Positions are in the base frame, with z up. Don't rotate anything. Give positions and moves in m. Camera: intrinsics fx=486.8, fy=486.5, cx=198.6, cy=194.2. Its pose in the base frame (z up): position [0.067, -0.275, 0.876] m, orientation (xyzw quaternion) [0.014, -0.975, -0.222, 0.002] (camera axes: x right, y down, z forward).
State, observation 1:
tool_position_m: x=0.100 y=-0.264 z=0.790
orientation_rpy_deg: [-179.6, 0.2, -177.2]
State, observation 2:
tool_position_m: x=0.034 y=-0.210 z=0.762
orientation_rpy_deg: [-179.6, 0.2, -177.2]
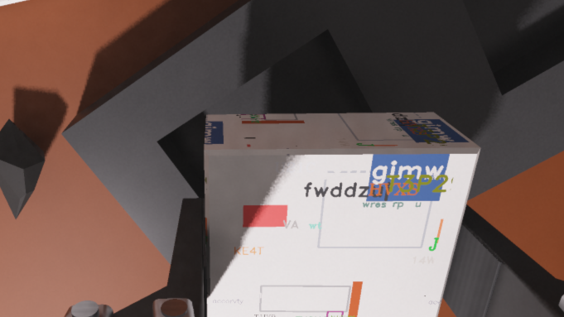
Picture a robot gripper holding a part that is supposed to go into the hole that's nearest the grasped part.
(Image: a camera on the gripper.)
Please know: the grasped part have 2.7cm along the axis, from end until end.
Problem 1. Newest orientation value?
[-179.6, 0.2, -177.2]
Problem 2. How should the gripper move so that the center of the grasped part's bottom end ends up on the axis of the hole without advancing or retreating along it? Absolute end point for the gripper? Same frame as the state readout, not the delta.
x=0.037 y=-0.215 z=0.762
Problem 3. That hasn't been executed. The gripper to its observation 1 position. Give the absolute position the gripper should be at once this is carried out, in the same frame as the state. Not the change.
x=0.100 y=-0.264 z=0.790
